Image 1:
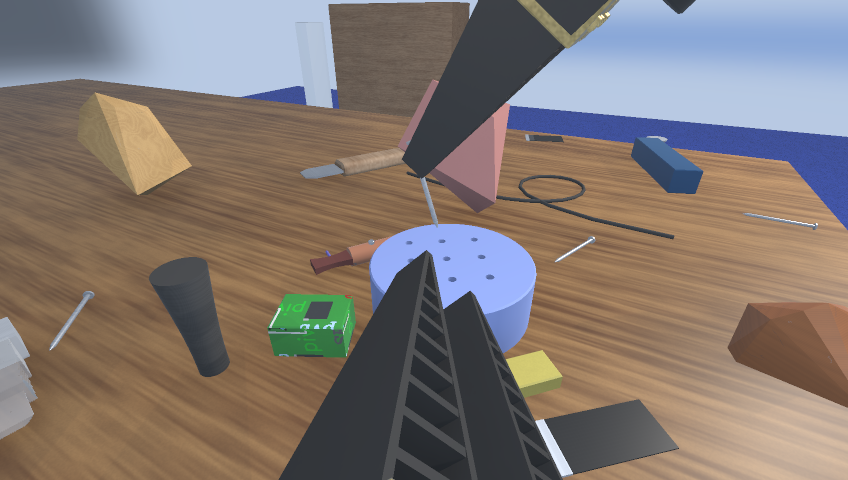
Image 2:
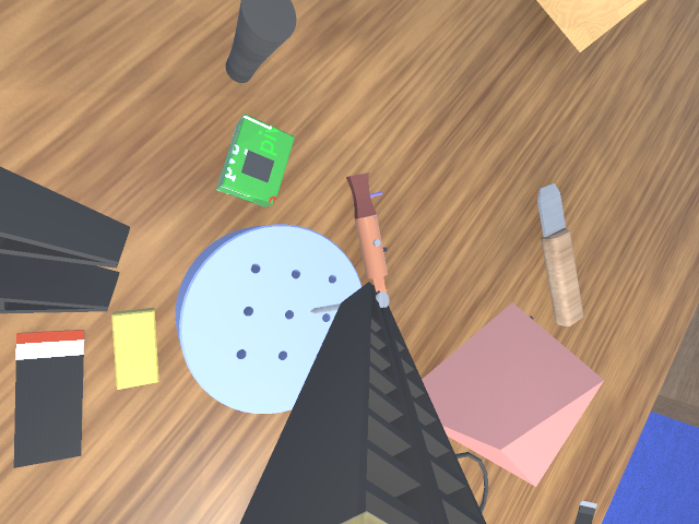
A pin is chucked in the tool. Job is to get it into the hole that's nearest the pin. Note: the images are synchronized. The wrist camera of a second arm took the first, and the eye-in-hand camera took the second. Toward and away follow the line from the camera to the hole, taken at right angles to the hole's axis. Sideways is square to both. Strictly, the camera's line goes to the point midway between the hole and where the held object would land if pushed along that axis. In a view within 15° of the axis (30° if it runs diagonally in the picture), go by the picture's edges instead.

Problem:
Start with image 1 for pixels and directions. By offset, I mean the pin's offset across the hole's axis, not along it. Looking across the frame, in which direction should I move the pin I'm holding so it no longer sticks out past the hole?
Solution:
To the right.

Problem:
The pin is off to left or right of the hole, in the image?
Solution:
Left

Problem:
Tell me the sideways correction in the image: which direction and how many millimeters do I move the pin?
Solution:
Right, 4.8 mm

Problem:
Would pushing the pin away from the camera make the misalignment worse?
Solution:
Yes

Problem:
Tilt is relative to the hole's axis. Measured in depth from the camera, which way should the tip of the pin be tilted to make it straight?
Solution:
Away from the camera

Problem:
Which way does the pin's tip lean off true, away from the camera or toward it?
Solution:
Toward

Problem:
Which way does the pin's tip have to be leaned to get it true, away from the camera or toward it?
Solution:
Away

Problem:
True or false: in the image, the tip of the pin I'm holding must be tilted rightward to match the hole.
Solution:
False

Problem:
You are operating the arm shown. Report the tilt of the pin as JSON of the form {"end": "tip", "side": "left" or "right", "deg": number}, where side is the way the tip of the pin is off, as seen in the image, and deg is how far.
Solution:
{"end": "tip", "side": "right", "deg": 16}

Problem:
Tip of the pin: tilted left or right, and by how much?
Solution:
Right by 16°
